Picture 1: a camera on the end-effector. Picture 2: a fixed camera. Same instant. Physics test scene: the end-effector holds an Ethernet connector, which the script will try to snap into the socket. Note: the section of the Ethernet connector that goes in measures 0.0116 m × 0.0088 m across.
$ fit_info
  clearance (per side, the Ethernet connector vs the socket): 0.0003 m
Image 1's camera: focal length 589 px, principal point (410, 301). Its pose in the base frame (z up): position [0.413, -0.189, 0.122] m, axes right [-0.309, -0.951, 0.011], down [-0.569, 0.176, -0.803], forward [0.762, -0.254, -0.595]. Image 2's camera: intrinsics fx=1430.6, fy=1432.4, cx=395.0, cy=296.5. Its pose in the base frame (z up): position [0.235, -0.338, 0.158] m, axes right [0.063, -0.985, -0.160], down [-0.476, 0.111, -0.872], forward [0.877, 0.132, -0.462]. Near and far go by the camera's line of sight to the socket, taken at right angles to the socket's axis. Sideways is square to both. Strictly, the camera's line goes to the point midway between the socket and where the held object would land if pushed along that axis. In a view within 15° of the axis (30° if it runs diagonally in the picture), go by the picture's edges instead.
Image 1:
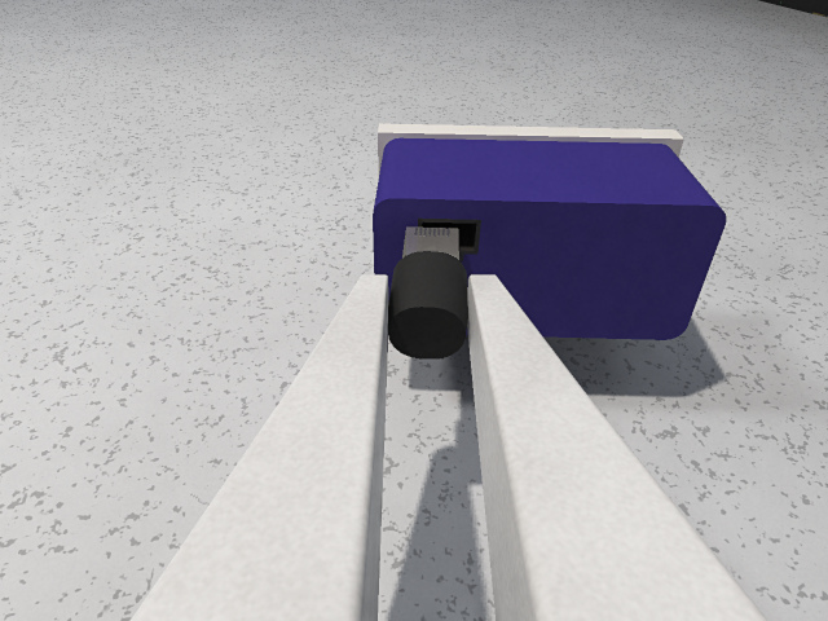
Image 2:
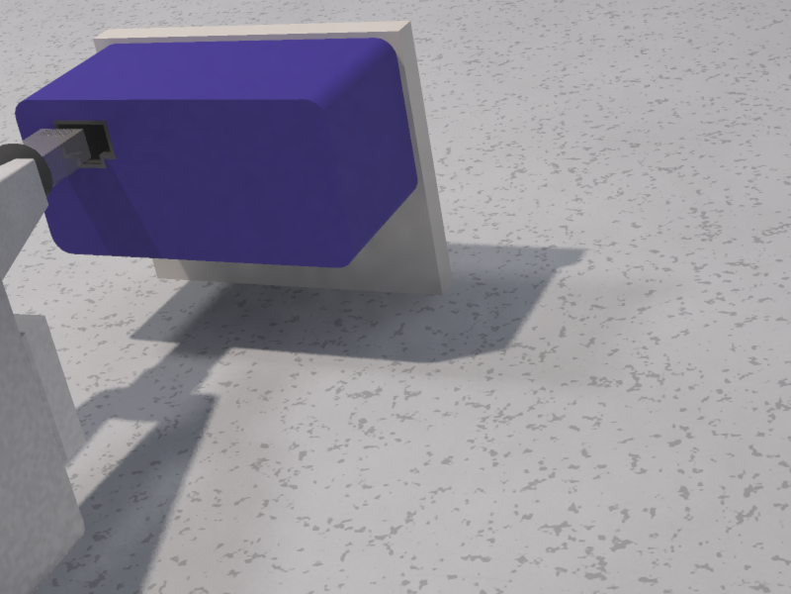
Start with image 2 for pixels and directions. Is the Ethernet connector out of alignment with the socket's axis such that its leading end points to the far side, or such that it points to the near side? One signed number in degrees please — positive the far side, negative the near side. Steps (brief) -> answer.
If it were straight, the Ethernet connector would be seen about 44° from end-on
It's seen about 45° from end-on
Its back end leans 45 - 44 = 1° to the far side, so its leading end points to the near side
So: -1
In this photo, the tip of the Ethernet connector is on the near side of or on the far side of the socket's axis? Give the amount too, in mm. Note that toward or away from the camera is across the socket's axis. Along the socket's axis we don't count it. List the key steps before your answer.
Image 2: leading end at (66, 142), socket at (84, 139)
Image 1: leading end at (432, 239), socket at (448, 236)
Let g be the gap along the axis, d the offset away from image 2's camera, and s the offset downward in image 2
s ≈ -1.7 mm
In image 2 it looks 3.5 mm out along the axis: 0.68 g + 0.73 d = 3.5
In image 1 it looks -3.7 mm across the axis (right is positive): -0.92 d + 0.39 s = -3.7
Solving: g = 1.6 mm, d = 3.3 mm
So: Far side, 3.3 mm
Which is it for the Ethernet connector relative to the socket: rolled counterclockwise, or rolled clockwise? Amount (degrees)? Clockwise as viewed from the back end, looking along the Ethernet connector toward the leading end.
Counterclockwise, 1°
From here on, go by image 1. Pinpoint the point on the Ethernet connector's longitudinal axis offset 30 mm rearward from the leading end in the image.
(427, 322)
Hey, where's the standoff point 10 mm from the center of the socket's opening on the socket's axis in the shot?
(449, 260)
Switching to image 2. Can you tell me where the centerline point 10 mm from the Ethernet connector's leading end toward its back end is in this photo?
(38, 161)
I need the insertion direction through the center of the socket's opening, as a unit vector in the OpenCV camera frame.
[0.39, -0.49, 0.78]
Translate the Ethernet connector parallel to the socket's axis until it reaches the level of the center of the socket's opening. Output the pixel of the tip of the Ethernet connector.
(70, 139)
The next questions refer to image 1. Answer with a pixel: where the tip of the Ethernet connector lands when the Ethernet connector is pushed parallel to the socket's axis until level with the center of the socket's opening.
(432, 236)
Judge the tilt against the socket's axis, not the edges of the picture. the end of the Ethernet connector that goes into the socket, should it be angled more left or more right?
left
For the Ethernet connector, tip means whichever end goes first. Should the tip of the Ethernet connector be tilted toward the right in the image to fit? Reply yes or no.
no
